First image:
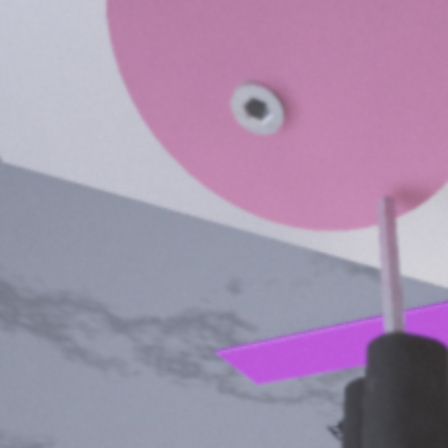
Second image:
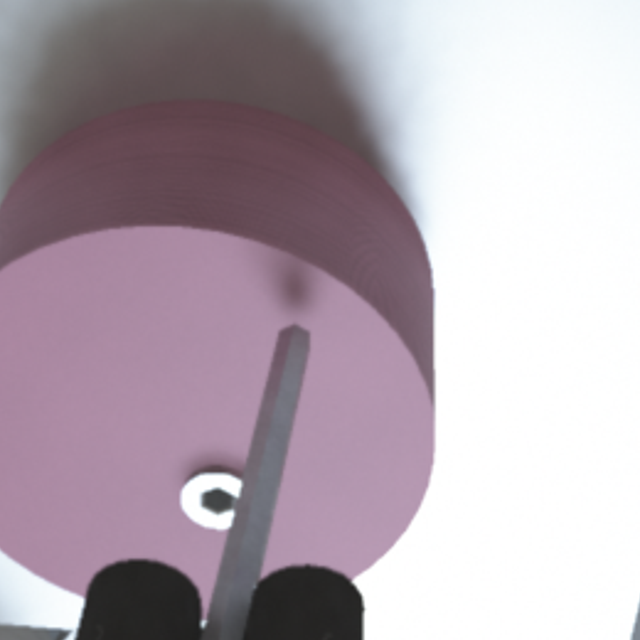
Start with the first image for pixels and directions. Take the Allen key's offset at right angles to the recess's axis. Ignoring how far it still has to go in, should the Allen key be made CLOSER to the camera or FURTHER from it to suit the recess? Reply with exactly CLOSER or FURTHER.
CLOSER

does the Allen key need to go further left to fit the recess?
yes

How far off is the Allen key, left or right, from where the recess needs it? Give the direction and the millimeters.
24.9 mm right

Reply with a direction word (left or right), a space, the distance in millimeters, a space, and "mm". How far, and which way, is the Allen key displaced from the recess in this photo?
right 24.9 mm

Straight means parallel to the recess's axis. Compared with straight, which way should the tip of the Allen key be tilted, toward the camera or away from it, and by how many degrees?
Toward the camera, 3°

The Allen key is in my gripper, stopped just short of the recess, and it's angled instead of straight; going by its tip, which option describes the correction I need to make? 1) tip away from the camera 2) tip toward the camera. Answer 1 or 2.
2

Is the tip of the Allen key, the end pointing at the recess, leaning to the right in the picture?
No
